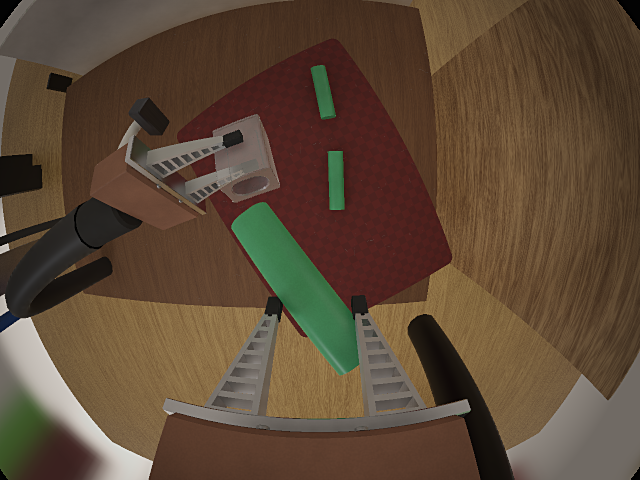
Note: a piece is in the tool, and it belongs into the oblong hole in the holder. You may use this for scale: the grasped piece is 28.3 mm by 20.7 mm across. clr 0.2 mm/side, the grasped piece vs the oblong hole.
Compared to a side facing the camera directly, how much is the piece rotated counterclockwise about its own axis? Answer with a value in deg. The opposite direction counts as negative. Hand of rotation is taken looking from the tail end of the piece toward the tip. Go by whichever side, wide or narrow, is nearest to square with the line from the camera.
3

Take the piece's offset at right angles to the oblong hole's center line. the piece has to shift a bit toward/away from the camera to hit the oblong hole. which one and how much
away, 17 mm

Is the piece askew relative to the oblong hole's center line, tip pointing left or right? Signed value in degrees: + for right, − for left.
-20

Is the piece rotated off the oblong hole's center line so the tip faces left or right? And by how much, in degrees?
Left, 20°

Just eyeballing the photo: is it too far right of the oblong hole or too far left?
It's too far left.

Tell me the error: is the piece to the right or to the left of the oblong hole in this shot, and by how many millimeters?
To the left, 5 millimeters

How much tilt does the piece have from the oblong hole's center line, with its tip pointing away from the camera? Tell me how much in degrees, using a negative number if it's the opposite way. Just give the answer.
6

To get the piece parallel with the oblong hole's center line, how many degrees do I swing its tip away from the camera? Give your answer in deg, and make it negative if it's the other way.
-6

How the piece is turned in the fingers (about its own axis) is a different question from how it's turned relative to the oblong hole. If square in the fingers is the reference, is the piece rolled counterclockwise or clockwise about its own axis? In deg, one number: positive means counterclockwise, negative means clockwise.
1
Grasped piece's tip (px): (249, 217)
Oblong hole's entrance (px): (250, 186)
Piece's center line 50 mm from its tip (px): (295, 279)
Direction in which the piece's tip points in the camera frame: [-0.61, -0.77, 0.20]
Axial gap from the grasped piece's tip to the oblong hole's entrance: 32 mm
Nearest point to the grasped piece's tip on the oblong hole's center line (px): (258, 225)
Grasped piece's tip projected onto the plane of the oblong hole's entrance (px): (242, 176)
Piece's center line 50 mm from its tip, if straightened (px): (267, 293)
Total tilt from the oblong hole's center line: 21°
